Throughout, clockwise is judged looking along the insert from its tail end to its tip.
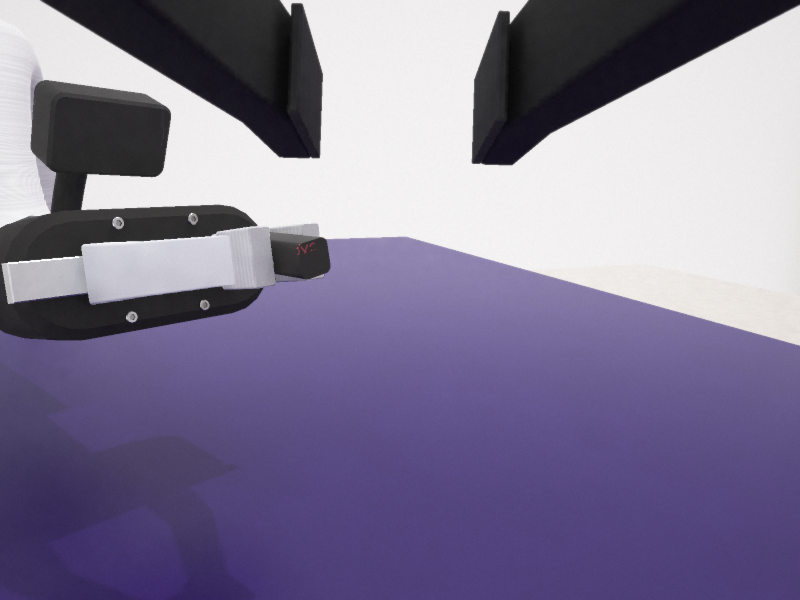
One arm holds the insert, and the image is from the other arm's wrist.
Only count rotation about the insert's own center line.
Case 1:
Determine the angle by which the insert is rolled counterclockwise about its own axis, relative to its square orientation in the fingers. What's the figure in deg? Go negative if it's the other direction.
-10
